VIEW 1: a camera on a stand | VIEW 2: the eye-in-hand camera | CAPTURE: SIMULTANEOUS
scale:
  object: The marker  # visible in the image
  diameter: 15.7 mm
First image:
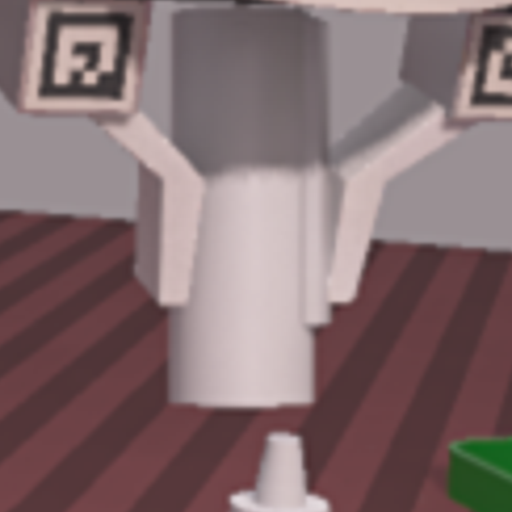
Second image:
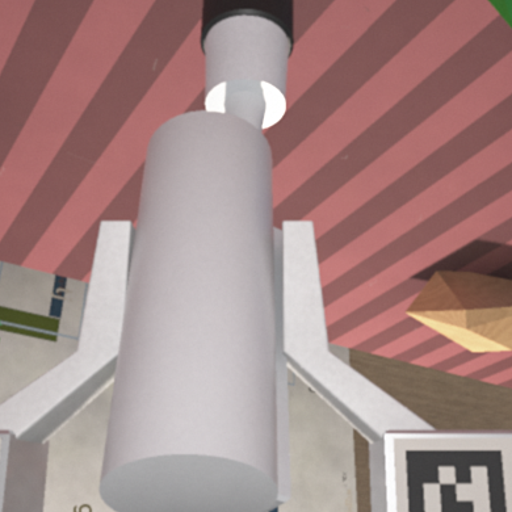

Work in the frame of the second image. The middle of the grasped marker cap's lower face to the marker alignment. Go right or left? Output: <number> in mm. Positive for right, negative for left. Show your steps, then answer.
Leading end at [209, 157], marker at [244, 148]
Gap along the axis ≈ 4.4 mm
Pushed straight on, it lands at [210, 136]
Its miss has a component of 33.8 px left
Scale that way ≈ 5.92 px/mm
Offset = 33.8 / 5.92 = 5.7 mm
Final answer: 5.7
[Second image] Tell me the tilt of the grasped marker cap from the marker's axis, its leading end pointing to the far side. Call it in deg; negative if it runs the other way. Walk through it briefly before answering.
If it were straight, the grasped marker cap would be seen about 54° from end-on
It's seen about 43° from end-on
Its back end leans 54 - 43 = 11° to the near side, so its leading end points to the far side
Final answer: 11
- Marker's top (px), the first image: [283, 438]
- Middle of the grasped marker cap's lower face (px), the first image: [241, 404]
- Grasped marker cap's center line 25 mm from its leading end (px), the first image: [241, 231]
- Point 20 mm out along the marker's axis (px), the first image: [292, 302]
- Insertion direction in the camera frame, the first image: [-0.06, 0.99, 0.14]
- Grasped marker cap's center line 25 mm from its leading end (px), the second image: [202, 277]
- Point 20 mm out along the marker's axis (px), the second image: [241, 251]
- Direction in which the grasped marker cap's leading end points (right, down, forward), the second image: [-0.02, -0.74, 0.68]
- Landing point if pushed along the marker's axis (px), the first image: [239, 434]
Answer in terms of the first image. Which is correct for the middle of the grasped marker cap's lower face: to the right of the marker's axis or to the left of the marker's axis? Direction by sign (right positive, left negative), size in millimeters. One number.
-6.4
